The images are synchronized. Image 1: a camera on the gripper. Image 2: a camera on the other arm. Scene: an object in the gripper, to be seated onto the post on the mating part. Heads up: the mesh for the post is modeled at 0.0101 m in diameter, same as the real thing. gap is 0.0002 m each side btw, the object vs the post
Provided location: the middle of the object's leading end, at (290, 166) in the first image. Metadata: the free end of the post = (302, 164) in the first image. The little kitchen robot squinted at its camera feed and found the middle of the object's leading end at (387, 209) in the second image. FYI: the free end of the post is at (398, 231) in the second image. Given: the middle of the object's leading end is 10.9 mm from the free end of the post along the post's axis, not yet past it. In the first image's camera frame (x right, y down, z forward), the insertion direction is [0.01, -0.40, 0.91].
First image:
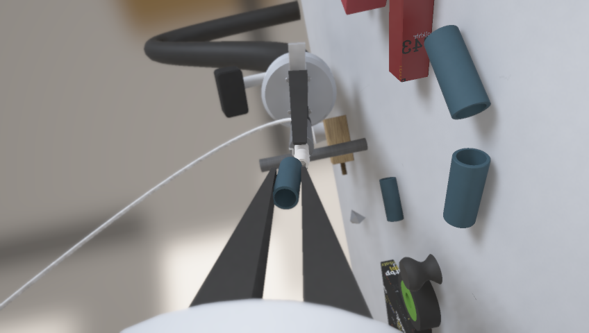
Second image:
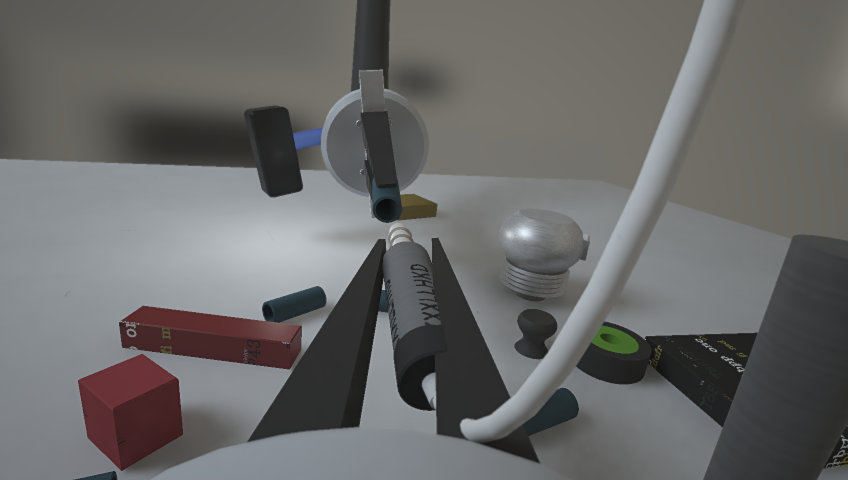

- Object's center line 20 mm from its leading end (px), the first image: (287, 183)
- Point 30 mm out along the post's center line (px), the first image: (302, 187)
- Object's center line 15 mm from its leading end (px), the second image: (386, 197)
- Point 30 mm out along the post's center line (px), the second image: (392, 208)
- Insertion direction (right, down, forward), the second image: [0.15, 0.40, -0.90]
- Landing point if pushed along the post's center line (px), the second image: (389, 218)
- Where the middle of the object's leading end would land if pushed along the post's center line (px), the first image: (291, 159)

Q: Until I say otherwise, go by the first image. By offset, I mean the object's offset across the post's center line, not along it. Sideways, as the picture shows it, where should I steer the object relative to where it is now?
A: Further right

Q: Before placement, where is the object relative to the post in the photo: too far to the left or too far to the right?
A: It's too far to the left.

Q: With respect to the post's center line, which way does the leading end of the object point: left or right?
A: Right

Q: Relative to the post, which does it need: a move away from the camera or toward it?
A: away

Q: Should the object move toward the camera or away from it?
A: away

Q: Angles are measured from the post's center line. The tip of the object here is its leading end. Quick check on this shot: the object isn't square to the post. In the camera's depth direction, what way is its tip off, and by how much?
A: Toward the camera, 3°

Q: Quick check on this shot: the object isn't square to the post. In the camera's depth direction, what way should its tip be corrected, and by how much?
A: Away from the camera, 3°

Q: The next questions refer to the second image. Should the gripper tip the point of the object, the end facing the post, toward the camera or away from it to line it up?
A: Toward the camera
